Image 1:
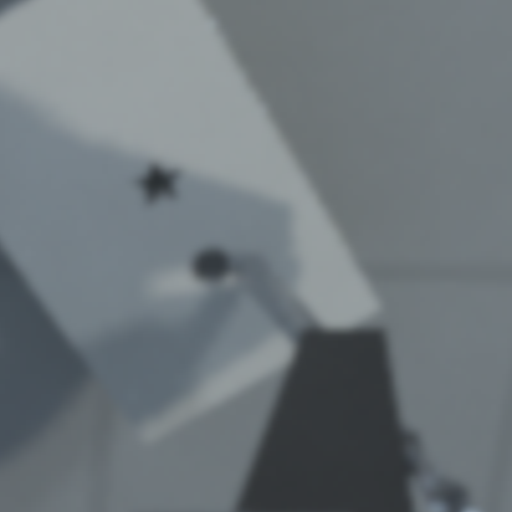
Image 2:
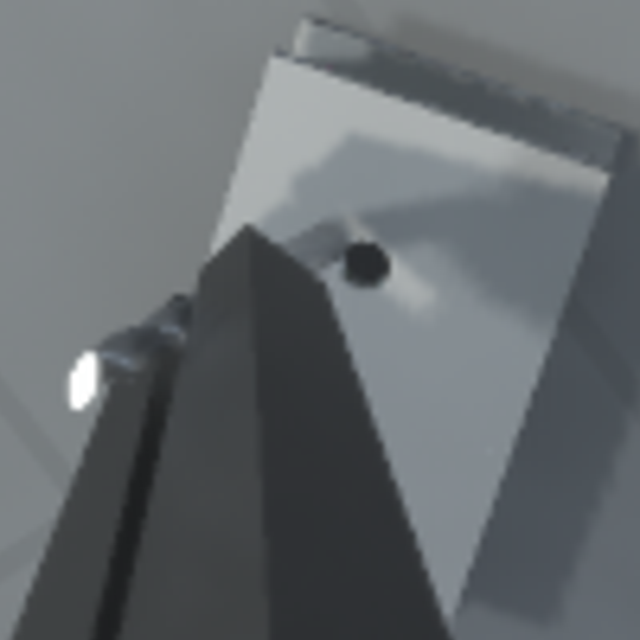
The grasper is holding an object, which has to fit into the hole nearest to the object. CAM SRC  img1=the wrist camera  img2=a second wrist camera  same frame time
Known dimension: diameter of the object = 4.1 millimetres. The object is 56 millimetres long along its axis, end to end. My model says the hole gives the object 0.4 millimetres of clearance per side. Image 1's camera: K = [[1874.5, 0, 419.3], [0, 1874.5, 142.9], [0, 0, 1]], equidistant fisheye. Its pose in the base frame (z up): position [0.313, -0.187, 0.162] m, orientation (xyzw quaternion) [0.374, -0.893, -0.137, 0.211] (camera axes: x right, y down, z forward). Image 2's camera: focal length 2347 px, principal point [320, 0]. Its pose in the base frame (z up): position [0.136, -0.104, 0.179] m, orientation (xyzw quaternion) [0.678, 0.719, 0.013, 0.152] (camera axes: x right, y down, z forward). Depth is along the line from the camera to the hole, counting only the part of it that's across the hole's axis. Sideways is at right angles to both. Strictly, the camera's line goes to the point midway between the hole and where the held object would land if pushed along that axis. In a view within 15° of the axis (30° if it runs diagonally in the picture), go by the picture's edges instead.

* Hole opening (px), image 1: [211, 266]
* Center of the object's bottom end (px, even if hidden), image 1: [249, 266]
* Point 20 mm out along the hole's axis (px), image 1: [244, 350]
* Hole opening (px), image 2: [364, 266]
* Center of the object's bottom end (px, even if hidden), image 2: [328, 242]
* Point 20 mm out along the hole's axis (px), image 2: [323, 341]
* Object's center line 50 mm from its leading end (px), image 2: [118, 361]
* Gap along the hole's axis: 1.5 mm
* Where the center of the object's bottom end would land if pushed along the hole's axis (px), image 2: [331, 237]
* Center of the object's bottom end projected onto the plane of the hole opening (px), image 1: [246, 260]
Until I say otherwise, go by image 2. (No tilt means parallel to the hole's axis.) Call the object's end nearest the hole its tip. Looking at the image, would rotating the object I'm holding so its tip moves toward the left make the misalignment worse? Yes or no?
No
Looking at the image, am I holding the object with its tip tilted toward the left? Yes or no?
No
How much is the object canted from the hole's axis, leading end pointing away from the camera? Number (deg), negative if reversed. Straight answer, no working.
4
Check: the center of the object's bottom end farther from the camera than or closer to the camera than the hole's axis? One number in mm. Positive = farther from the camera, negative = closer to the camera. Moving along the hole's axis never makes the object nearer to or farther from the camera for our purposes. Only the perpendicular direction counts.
-0.9
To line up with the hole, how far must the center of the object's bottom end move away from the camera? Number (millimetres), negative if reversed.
0.9
